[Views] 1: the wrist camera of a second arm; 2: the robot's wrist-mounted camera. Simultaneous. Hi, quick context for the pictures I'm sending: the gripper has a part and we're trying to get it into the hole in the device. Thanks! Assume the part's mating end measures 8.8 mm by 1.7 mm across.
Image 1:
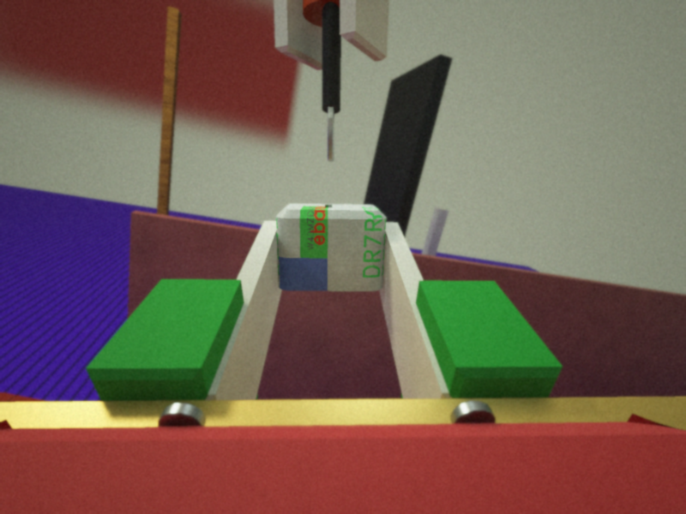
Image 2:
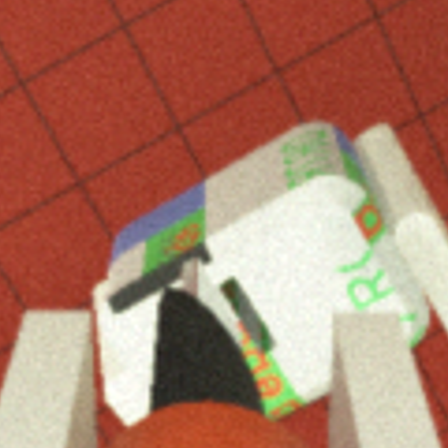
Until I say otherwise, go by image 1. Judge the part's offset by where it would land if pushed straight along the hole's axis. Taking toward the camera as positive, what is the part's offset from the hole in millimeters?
-8.4 mm
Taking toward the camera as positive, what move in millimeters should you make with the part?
8.4 mm
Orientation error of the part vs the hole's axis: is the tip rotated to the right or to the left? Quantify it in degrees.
0 degrees
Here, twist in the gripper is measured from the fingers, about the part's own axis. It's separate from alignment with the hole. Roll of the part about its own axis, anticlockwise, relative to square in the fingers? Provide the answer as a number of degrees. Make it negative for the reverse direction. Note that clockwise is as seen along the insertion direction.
+28
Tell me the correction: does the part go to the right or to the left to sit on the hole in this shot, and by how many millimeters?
To the left, 0.7 millimeters
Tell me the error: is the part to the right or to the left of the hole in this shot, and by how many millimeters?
To the right, 0.7 millimeters
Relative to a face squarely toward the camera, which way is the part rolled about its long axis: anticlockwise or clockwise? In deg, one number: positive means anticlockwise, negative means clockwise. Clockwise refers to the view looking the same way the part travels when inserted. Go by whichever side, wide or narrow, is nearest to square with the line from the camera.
-2
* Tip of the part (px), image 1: (330, 160)
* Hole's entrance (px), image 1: (328, 206)
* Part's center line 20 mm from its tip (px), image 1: (331, 93)
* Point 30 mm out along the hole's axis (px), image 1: (329, 101)
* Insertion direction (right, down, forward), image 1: [-0.02, 0.97, 0.24]
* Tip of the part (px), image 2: (212, 298)
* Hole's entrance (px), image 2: (248, 316)
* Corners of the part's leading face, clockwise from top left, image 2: (182, 264), (197, 257), (240, 330), (225, 338)
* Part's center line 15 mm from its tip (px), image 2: (212, 364)
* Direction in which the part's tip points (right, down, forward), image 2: [-0.01, -0.44, 0.90]
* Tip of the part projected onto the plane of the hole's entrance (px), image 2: (212, 248)
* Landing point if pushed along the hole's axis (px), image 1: (330, 203)
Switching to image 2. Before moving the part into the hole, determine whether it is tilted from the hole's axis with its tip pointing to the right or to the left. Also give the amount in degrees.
0 degrees
